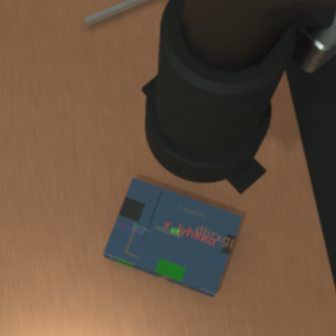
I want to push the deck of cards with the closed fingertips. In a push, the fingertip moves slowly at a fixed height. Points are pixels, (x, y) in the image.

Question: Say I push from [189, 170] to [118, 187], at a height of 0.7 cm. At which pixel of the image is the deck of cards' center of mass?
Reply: [172, 237]

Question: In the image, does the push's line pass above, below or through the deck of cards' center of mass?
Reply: Above it

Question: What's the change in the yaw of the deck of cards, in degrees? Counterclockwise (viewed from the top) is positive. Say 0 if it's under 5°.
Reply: 13
